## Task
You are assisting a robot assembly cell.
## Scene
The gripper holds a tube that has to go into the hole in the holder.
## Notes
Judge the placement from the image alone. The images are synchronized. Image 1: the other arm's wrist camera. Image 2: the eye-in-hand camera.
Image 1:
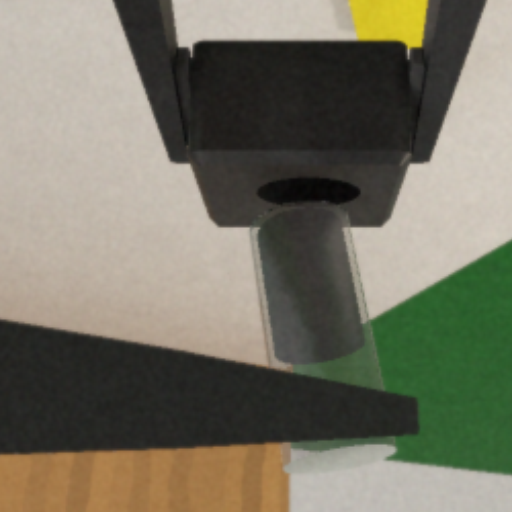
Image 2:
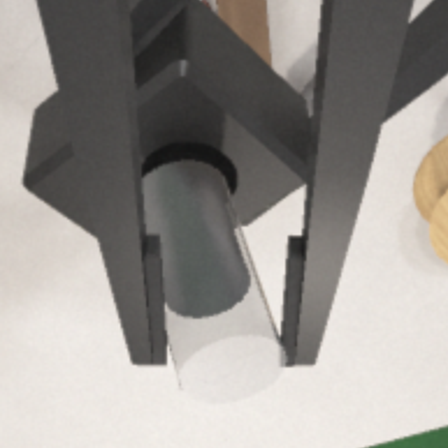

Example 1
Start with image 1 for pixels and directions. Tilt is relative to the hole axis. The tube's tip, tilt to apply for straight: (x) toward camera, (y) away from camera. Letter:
x
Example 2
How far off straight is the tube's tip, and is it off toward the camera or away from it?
10°, away from the camera
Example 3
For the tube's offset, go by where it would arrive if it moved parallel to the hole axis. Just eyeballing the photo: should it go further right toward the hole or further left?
It should go further right.
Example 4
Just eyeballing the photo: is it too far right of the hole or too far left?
It's too far left.
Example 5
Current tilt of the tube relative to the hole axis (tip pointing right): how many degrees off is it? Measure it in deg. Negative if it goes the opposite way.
-9
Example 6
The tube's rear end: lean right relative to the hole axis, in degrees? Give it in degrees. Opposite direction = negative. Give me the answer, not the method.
9
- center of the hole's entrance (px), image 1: (308, 193)
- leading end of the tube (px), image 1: (297, 221)
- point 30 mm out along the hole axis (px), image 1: (309, 352)
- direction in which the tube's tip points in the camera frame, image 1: [-0.16, -0.86, 0.49]
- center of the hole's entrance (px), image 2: (188, 179)
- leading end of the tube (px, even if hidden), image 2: (178, 194)
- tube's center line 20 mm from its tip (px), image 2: (201, 268)
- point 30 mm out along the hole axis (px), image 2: (184, 293)
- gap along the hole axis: 5.4 mm
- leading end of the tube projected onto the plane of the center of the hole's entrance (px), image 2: (179, 175)
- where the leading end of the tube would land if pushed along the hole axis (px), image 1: (298, 194)
